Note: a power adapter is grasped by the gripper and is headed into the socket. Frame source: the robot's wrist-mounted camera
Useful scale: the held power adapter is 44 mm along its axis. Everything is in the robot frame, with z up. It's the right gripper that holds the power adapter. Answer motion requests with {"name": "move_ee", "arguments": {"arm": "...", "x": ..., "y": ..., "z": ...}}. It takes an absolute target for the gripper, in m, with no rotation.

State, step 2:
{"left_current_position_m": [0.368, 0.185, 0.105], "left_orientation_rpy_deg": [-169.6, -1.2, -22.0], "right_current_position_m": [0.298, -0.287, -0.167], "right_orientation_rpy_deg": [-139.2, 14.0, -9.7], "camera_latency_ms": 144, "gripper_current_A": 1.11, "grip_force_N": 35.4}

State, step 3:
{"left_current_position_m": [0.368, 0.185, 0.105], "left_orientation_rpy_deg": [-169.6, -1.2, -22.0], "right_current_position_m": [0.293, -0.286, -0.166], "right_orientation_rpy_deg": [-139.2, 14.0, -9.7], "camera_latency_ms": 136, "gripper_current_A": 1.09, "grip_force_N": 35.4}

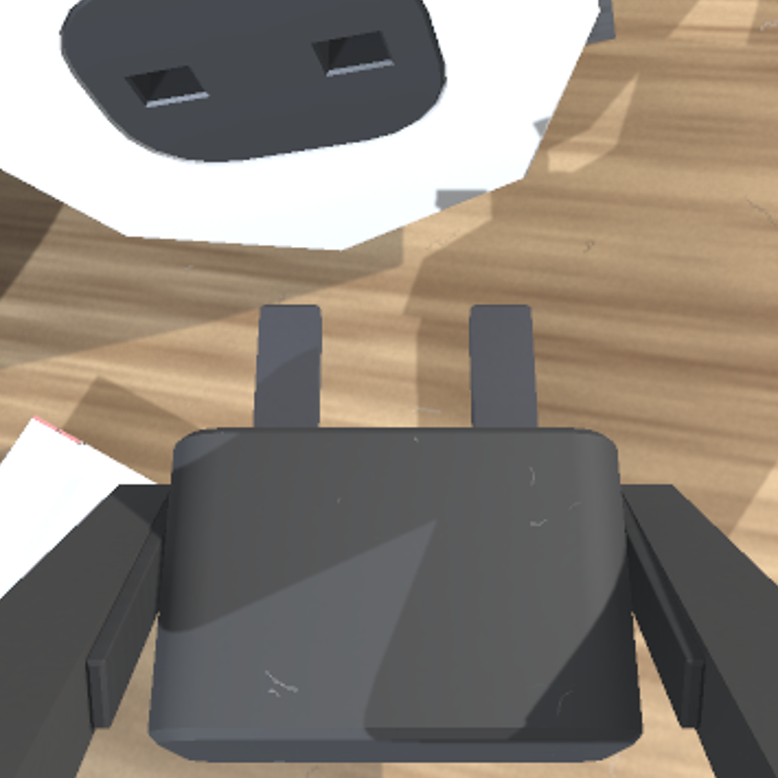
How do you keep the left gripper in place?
{"name": "move_ee", "arguments": {"arm": "left", "x": 0.368, "y": 0.185, "z": 0.105}}
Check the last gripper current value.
1.09 A
